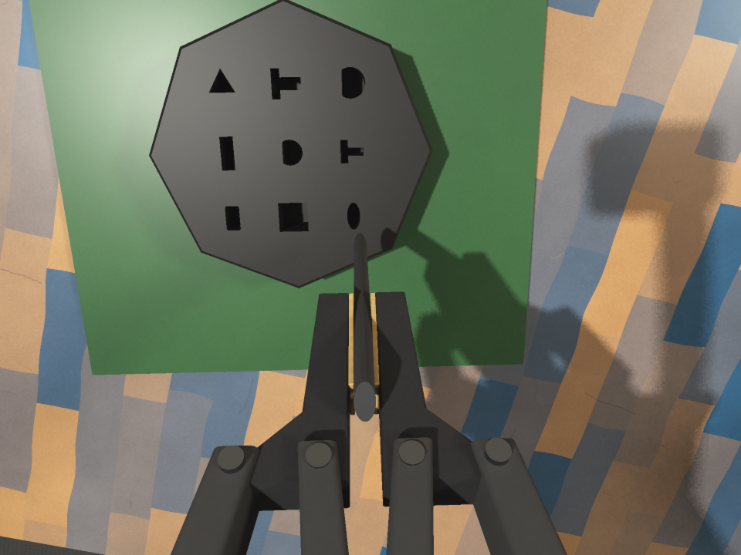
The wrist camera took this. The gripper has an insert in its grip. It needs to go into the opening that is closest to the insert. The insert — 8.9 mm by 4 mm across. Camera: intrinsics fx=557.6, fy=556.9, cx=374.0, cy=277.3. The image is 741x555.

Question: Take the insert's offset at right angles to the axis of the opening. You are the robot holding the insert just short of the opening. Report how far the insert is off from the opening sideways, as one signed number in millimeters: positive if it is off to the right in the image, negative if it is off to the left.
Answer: +2.1 mm
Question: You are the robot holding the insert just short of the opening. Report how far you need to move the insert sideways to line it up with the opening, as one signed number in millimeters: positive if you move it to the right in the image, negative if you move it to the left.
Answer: -2.1 mm
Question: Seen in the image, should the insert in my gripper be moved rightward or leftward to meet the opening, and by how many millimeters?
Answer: Leftward, 2.1 mm
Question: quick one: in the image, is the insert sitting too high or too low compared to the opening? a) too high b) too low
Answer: b
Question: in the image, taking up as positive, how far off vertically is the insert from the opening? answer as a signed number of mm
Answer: -5.5 mm
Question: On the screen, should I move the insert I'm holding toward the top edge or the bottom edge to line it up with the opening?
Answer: top
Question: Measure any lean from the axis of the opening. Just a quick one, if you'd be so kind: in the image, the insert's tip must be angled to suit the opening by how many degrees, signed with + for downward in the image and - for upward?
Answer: +8.5°
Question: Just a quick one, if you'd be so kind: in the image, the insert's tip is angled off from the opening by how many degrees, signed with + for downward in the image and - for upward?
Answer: -8.5°
